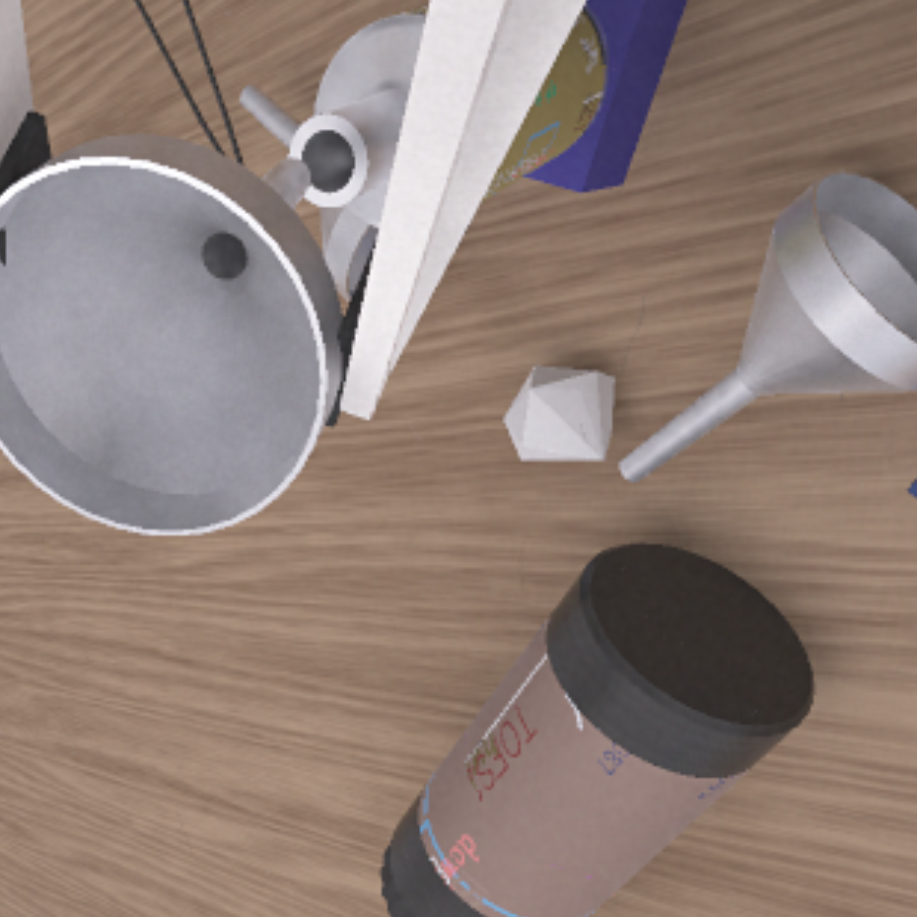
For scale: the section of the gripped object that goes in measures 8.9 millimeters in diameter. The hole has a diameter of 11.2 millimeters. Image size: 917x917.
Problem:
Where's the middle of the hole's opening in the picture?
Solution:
(327, 161)
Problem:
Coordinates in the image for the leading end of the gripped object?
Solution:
(291, 178)
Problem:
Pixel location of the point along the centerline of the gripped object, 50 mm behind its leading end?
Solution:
(206, 277)
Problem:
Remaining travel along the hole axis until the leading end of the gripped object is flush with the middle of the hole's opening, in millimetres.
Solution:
14 mm
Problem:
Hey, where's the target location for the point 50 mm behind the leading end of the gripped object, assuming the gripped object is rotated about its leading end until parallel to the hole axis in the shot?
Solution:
(131, 247)
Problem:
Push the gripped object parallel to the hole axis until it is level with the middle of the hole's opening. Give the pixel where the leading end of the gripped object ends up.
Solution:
(327, 162)
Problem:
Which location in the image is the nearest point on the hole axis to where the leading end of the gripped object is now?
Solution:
(291, 177)
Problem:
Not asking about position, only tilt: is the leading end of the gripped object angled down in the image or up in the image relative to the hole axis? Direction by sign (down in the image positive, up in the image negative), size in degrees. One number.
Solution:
-9
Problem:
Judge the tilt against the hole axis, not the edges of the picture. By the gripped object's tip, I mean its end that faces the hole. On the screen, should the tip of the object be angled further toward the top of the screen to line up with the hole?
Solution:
No
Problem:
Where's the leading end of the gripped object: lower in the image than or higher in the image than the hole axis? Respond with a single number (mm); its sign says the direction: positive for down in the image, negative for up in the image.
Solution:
0
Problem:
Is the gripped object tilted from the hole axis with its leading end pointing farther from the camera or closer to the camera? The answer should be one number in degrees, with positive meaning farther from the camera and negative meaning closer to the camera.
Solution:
11
